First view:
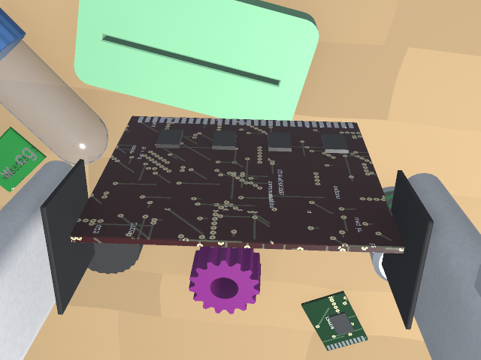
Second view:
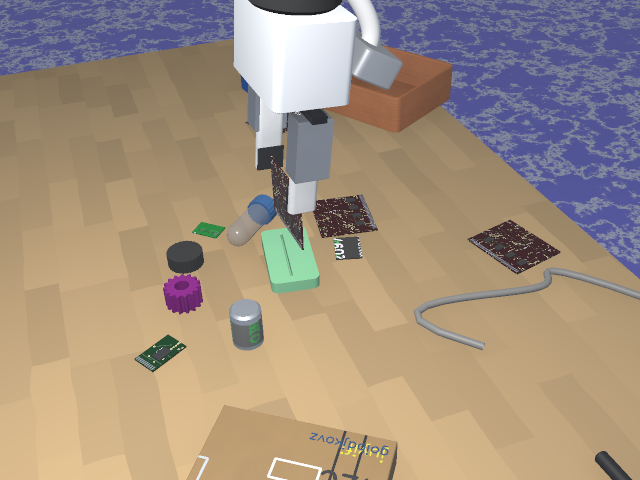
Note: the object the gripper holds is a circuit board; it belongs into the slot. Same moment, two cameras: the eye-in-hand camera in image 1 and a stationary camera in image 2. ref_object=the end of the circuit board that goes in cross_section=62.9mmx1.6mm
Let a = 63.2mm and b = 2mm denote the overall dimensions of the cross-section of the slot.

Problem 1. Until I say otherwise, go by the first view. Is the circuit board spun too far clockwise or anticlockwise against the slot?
anticlockwise
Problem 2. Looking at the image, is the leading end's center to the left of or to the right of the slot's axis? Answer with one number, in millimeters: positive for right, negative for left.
20.8
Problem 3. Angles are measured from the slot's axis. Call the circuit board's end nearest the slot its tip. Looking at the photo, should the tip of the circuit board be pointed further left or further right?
It should be pointed further right.
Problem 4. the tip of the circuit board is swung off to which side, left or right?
left
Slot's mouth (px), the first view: (191, 60)
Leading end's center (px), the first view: (243, 121)
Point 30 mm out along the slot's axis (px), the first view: (177, 91)
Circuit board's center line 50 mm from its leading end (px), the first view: (236, 230)
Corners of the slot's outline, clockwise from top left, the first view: (104, 35), (277, 80), (275, 85), (103, 40)
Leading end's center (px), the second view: (288, 229)
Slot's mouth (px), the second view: (286, 253)
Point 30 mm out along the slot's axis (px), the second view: (284, 226)
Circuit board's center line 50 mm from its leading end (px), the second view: (285, 179)
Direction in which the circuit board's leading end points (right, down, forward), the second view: [0.03, 0.79, 0.61]
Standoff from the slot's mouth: 41.2 mm
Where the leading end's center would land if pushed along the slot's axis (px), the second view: (291, 267)
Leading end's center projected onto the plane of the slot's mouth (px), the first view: (250, 73)
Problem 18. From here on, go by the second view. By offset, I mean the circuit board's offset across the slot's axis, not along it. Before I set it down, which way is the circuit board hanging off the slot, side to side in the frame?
Right
